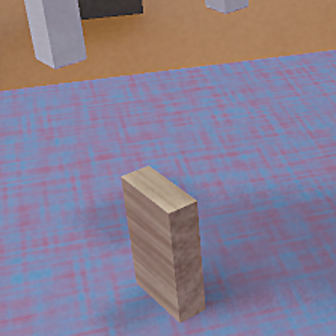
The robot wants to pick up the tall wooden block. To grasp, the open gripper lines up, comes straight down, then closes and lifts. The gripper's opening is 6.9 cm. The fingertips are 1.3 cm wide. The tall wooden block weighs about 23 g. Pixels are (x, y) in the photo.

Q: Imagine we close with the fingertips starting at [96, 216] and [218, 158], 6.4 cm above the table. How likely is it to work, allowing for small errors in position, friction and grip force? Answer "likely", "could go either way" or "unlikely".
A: could go either way
